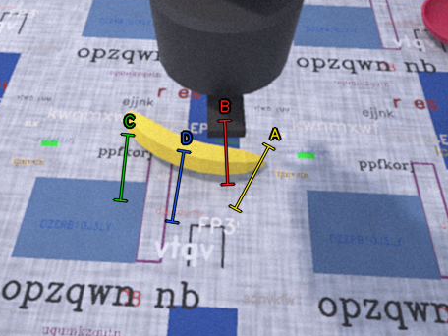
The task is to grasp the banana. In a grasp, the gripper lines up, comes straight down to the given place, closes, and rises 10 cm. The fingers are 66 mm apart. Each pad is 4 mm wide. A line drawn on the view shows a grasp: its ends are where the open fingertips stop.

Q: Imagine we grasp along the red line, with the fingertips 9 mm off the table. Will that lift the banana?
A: Yes
